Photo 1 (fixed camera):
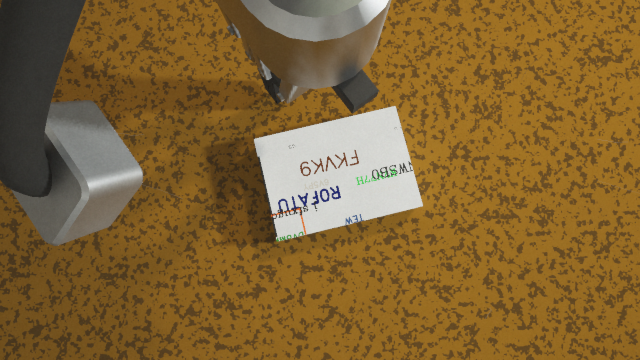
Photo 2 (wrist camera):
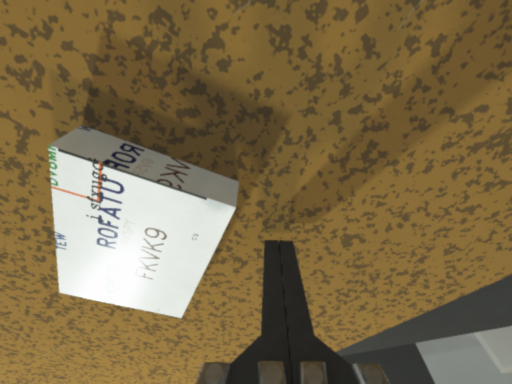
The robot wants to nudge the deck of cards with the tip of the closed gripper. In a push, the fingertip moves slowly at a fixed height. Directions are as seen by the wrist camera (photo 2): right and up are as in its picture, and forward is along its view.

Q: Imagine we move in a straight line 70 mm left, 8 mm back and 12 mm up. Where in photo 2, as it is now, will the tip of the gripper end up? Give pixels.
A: [107, 227]

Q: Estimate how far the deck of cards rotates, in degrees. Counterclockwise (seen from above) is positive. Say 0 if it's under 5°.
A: 35
